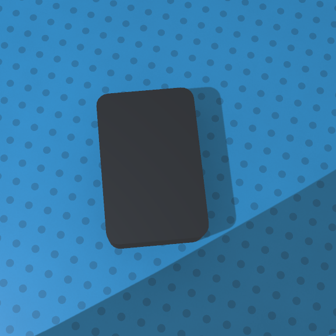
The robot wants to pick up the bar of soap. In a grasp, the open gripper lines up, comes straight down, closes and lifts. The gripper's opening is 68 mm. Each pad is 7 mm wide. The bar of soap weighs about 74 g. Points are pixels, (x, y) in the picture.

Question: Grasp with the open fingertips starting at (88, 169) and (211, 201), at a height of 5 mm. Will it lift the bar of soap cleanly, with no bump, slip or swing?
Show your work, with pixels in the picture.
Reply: Way in: clear.
The fingers overlap it by 18 mm from their tips.
Width at the pads: 56 mm
Once gripped, the pads press on it about 20° from head-on.
Weight: about 74 g
Center of mass: (150, 168), 8 mm horizontally from the middle of where it's gripped
The pads can hold that.
Answer: Yes.
